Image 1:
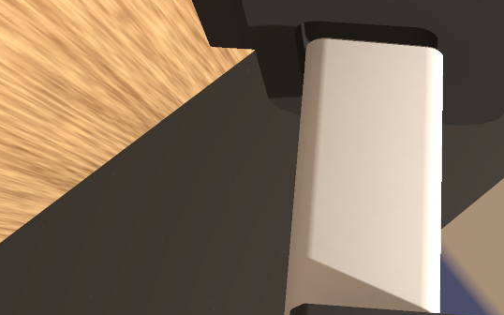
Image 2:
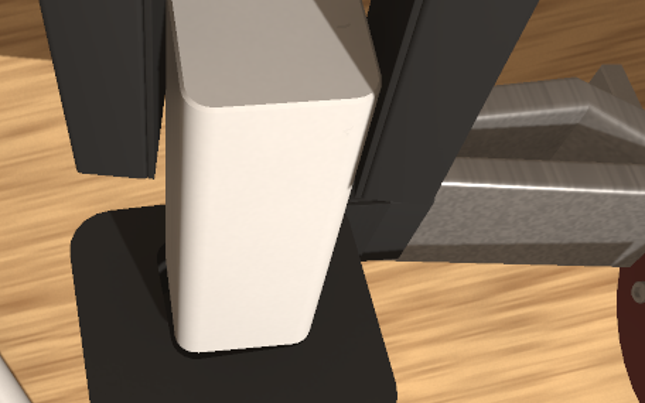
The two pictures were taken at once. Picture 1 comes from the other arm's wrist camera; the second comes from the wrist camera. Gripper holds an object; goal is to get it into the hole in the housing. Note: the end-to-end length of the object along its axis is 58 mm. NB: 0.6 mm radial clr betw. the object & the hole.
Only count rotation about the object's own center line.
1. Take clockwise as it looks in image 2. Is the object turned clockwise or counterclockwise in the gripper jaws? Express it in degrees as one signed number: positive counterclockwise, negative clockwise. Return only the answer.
11
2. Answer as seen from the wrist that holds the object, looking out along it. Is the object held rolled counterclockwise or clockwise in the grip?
Counterclockwise
